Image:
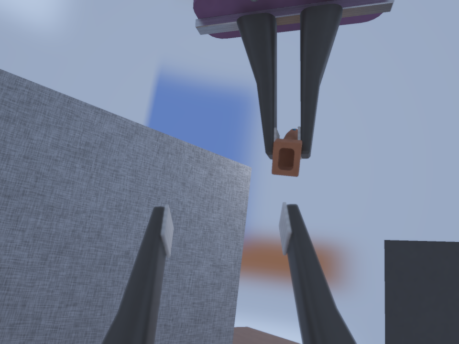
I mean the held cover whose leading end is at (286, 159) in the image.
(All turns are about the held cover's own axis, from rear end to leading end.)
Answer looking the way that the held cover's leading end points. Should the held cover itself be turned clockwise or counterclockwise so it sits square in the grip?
clockwise
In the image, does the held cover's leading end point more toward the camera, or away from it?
toward
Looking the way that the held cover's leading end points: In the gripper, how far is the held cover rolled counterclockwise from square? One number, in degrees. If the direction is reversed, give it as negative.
7
